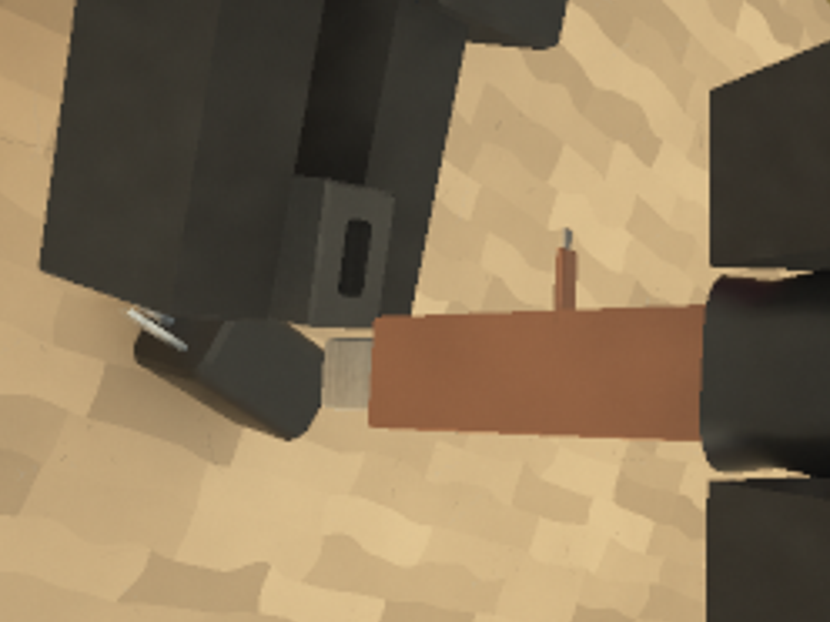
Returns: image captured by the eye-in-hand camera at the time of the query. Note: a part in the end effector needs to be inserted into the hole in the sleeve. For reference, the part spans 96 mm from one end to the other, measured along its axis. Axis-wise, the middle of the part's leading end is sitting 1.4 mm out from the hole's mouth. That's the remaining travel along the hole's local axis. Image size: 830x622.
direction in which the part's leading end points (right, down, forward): [-0.81, -0.02, 0.59]
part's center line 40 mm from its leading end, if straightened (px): (736, 476)

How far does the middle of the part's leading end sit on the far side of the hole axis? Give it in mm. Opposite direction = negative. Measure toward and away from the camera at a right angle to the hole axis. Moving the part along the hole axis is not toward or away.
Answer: -1

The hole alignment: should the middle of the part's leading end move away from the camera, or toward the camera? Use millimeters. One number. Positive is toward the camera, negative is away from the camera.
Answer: -1
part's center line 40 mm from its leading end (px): (745, 375)

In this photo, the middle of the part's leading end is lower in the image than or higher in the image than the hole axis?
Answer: lower

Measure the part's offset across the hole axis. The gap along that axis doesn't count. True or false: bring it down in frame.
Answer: False
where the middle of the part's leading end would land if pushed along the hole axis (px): (321, 371)
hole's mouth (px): (355, 258)

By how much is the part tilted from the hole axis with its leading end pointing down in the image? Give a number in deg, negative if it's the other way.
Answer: +10

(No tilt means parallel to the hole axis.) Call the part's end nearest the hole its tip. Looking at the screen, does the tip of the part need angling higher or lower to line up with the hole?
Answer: Higher
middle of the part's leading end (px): (332, 374)

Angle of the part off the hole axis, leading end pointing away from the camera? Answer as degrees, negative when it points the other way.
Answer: +1
